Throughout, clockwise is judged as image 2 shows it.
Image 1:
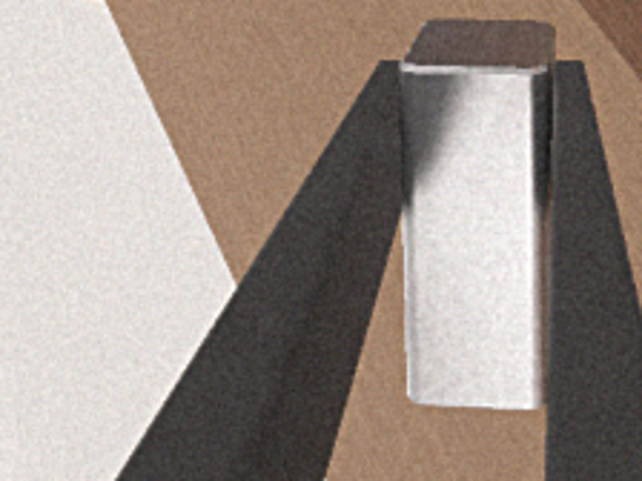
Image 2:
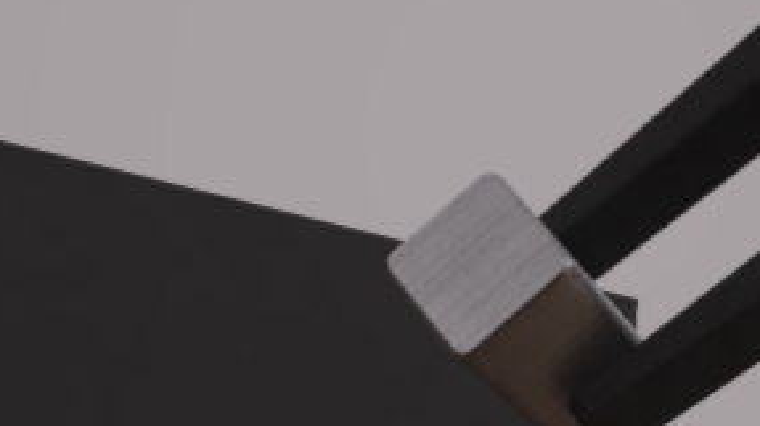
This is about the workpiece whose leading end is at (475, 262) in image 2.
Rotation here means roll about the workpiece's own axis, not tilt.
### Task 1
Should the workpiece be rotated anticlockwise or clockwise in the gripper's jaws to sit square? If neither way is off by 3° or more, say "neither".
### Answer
clockwise
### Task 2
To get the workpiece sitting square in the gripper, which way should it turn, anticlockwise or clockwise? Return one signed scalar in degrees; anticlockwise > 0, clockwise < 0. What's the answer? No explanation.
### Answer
-4
